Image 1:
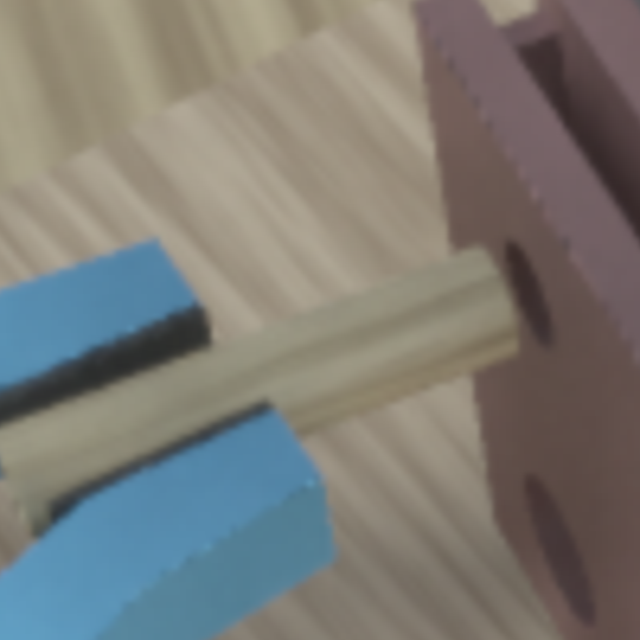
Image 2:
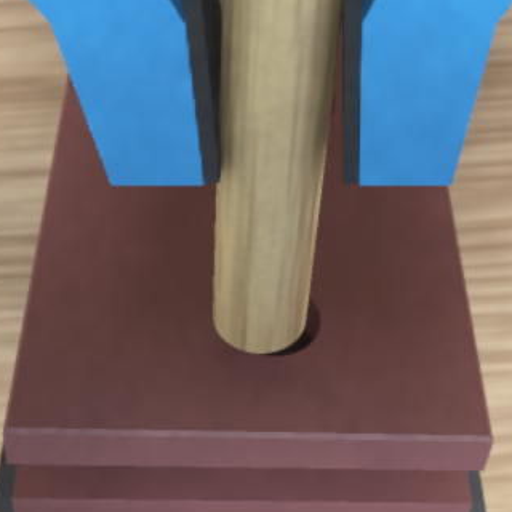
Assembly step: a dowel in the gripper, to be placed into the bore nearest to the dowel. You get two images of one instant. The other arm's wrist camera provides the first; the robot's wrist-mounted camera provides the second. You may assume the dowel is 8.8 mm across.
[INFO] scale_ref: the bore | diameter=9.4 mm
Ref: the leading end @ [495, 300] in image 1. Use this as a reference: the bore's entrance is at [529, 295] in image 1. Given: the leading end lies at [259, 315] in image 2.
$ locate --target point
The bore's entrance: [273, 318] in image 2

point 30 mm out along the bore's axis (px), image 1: [196, 429]
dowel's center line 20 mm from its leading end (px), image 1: [269, 388]
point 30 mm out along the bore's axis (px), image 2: [299, 80]
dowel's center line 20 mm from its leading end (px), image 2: [270, 165]
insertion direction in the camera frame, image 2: [-0.11, 0.73, 0.68]
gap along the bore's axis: 3.6 mm
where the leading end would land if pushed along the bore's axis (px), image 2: [257, 339]
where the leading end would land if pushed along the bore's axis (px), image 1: [535, 284]

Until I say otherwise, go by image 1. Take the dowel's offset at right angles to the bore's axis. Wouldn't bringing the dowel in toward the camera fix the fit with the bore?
No

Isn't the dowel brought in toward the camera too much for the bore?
Yes

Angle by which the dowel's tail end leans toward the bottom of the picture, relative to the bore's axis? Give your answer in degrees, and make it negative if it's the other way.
-1

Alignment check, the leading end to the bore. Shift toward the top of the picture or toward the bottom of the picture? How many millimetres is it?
0.6 mm down

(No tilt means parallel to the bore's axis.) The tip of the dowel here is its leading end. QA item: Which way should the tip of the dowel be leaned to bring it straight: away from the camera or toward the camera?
The tip should be leaned 2° toward the camera.

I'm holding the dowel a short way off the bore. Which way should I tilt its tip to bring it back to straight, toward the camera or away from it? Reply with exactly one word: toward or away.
toward

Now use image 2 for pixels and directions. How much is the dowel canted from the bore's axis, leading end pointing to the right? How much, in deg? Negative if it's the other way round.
1
